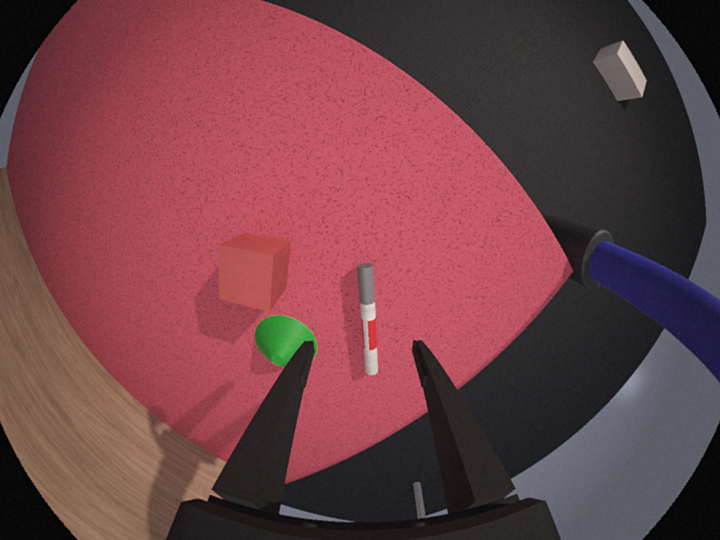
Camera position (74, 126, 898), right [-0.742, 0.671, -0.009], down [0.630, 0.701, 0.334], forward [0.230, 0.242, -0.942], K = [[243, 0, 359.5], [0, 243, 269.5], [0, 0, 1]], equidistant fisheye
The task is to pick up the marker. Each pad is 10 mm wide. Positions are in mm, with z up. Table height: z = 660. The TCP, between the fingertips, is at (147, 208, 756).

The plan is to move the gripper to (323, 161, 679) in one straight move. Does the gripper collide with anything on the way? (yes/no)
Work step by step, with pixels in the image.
Path of the gripper's tip: (363, 346) to (235, 353)
Height above the table: 96 mm to 19 mm
After 161 mm, a finger hits the cone at (277, 355).
Answer: yes
